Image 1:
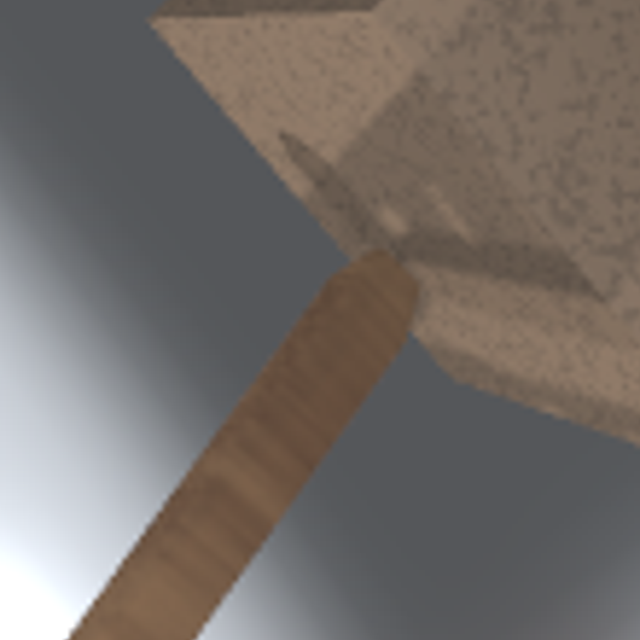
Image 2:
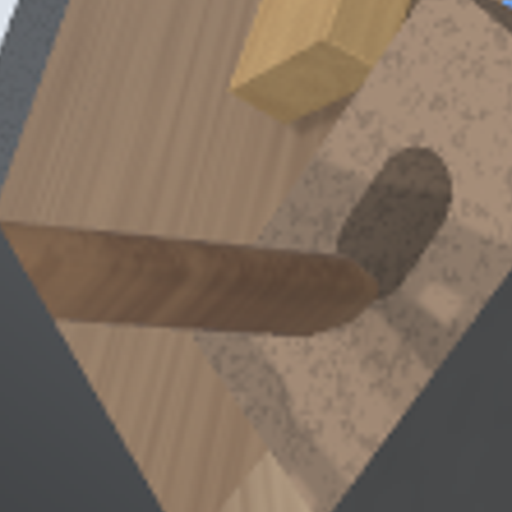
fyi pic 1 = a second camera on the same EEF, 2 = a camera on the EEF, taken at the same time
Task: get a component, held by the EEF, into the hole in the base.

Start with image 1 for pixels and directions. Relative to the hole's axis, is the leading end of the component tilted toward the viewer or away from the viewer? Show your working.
If it were straight, the component would be seen about 78° from end-on
It's seen about 76° from end-on
Its back end leans 78 - 76 = 2° toward the viewer, so its leading end points away from the viewer
Answer: Away
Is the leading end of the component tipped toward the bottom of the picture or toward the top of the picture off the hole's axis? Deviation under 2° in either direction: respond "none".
Up
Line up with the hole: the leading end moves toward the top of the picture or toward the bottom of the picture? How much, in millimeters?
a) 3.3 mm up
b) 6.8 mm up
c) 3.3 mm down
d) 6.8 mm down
b
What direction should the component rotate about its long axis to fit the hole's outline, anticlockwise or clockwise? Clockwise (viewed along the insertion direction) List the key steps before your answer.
Across its leading end, its midline runs from (379, 248) to (416, 287)
Matched to the hole, that would run from (374, 247) to (421, 288)
So it's rolled about 17° clockwise
Answer: Anticlockwise
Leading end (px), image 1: (398, 268)
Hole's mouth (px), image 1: (341, 199)
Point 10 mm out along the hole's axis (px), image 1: (249, 288)
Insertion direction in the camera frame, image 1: [0.71, -0.67, 0.22]
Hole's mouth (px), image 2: (392, 223)
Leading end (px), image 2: (358, 299)
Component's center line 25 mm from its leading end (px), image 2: (119, 279)
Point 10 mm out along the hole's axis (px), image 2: (307, 191)
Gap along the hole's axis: 0.6 mm
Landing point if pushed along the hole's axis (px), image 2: (363, 301)
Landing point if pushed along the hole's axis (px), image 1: (403, 262)
